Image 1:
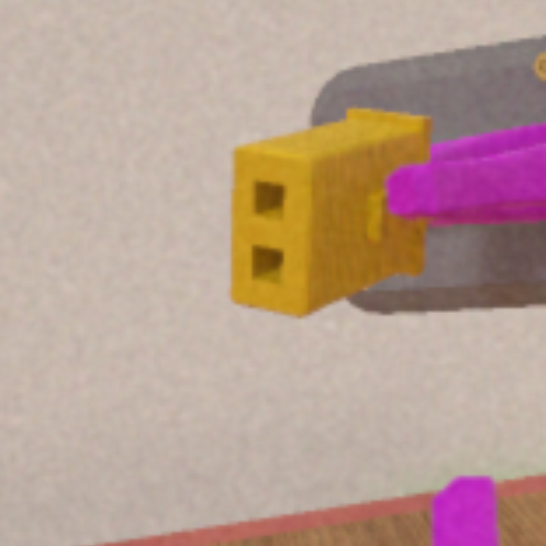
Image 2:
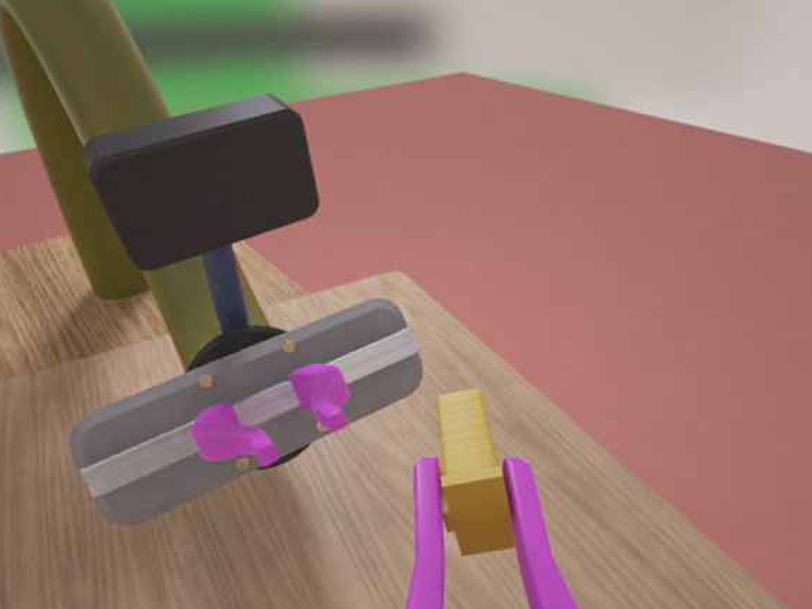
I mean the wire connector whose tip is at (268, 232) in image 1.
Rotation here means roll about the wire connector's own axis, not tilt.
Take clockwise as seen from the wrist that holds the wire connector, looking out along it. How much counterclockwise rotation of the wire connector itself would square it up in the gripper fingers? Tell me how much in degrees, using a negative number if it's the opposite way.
-13.7

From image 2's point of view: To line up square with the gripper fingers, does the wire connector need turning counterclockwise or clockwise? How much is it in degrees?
clockwise, 13.7°

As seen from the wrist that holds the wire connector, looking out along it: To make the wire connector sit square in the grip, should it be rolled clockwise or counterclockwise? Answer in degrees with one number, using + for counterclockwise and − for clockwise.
-13.7

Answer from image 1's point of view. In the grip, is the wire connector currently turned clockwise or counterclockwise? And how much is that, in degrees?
clockwise, 13.7°
